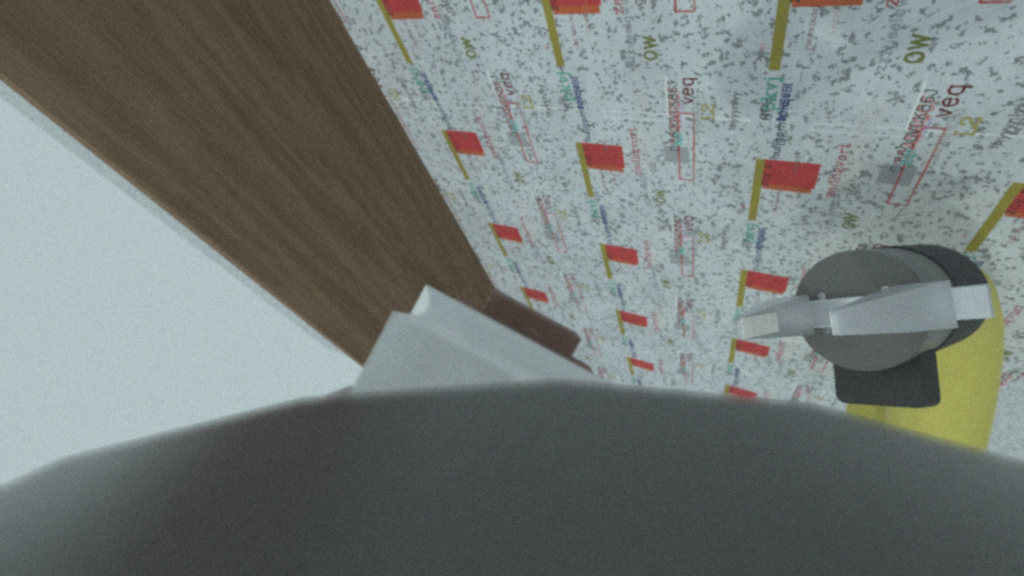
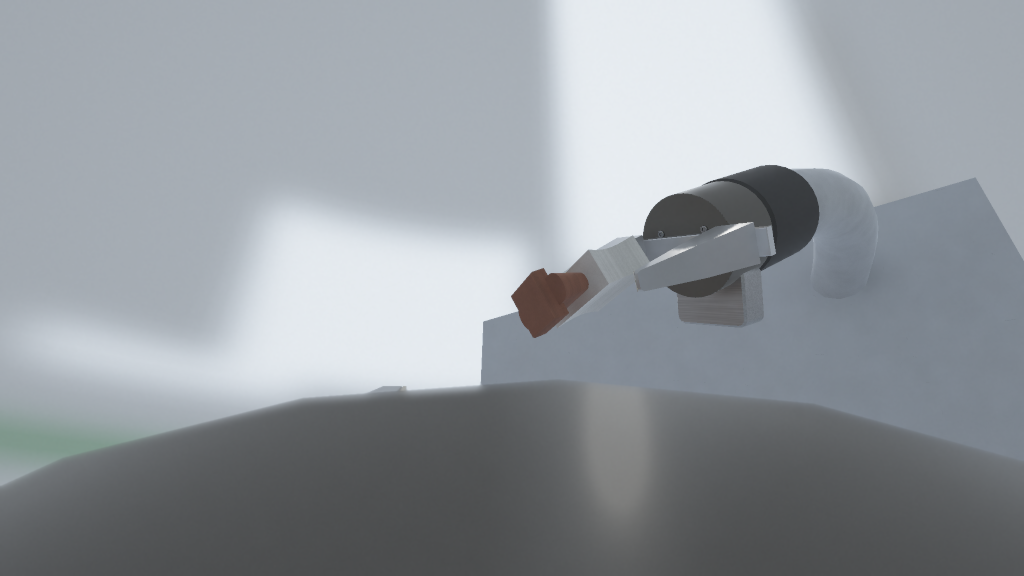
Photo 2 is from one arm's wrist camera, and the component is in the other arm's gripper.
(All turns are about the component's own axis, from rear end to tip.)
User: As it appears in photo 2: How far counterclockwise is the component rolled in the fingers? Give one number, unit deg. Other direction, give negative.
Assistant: 28

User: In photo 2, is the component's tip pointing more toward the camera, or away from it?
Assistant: toward

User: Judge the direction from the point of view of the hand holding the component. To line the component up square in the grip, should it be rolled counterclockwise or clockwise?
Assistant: counterclockwise

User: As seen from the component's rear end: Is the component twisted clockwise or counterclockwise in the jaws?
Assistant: clockwise
